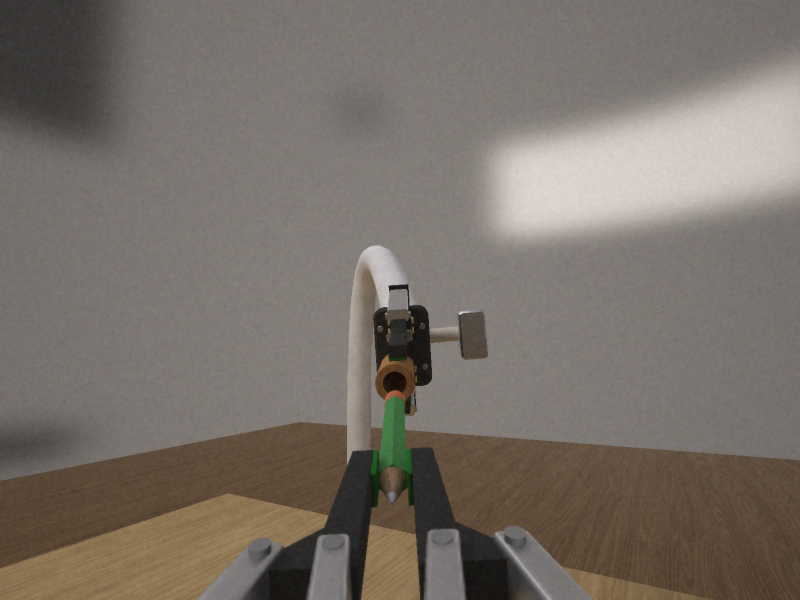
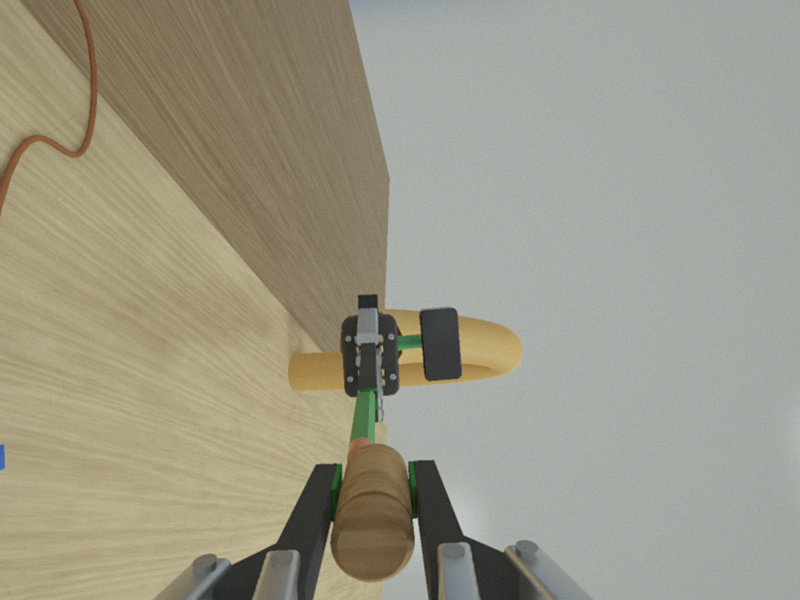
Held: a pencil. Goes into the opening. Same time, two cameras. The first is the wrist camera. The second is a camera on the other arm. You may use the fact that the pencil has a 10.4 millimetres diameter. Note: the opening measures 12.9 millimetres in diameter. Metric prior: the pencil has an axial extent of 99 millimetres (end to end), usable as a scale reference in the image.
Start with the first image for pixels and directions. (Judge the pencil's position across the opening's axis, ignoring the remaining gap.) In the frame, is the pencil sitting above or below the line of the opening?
Below
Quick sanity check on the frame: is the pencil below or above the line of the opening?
Below
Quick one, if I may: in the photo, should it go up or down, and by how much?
Up, 6.0 mm
